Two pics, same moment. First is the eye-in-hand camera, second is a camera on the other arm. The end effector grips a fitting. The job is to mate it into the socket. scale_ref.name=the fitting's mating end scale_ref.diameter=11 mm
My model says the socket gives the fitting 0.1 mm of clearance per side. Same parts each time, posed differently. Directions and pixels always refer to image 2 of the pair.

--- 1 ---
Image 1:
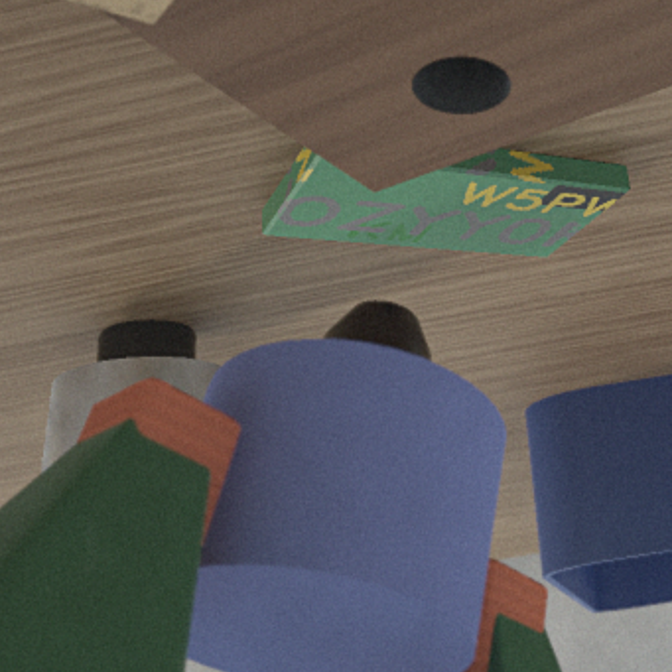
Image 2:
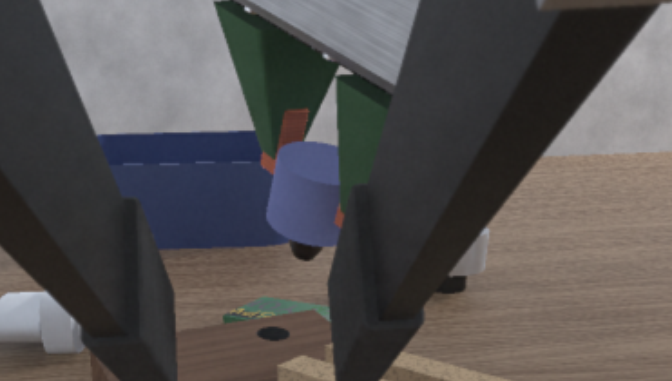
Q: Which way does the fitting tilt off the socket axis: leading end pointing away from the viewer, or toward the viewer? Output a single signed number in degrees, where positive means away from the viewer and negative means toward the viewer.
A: 12
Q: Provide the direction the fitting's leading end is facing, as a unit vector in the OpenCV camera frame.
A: [-0.17, 0.77, 0.62]
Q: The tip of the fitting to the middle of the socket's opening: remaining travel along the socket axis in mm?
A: 26.3 mm

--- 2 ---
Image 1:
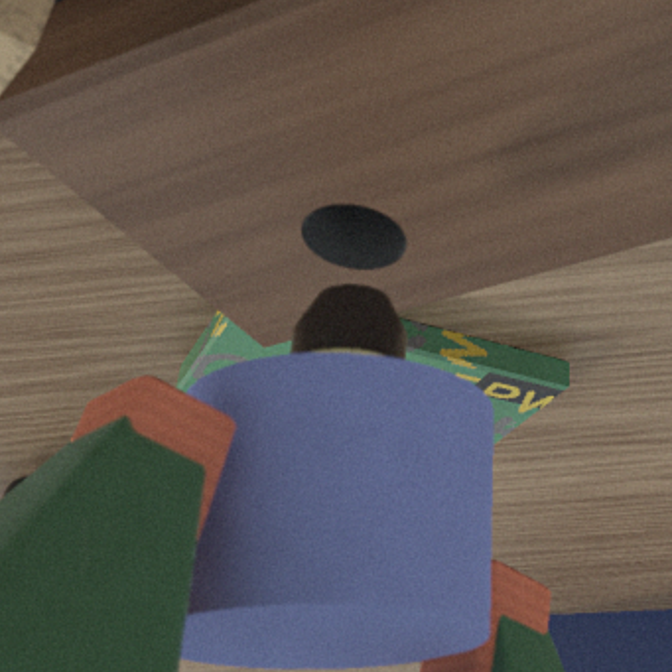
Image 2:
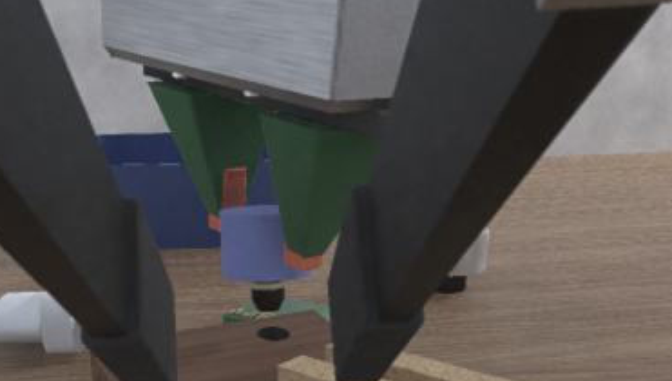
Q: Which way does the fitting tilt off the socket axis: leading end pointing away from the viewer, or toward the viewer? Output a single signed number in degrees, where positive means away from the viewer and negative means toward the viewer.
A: -10
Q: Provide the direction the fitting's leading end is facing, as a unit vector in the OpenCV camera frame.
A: [0.04, 0.96, 0.29]
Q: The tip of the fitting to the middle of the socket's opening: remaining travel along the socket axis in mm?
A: 9.0 mm
